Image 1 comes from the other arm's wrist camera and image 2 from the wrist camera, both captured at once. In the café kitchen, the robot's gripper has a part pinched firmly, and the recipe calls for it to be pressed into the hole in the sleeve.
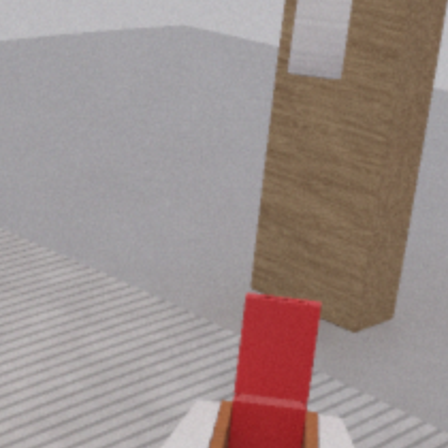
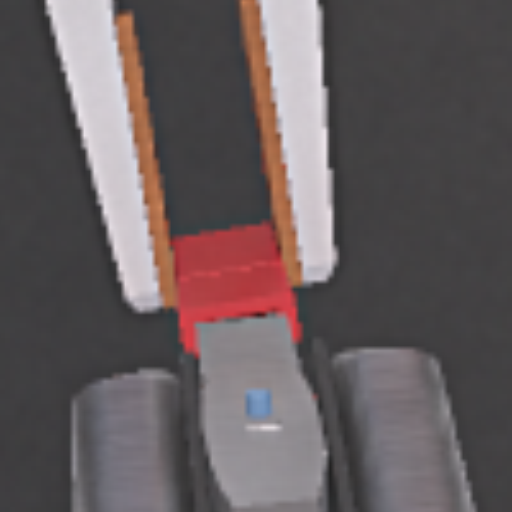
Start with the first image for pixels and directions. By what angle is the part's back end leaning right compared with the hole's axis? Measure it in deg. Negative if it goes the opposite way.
+0.2
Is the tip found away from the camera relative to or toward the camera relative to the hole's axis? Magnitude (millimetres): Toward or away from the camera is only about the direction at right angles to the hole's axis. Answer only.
Toward, 6.7 mm
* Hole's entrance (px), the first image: (283, 299)
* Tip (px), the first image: (314, 76)
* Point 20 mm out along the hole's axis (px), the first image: (303, 152)
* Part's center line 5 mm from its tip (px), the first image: (319, 38)
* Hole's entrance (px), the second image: (239, 325)
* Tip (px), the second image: (241, 326)
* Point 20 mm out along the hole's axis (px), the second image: (250, 382)
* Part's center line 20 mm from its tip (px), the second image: (257, 411)
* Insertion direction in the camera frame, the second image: [-0.07, -0.17, 0.98]
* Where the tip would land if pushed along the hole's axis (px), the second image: (226, 249)
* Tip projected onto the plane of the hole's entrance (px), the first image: (283, 307)
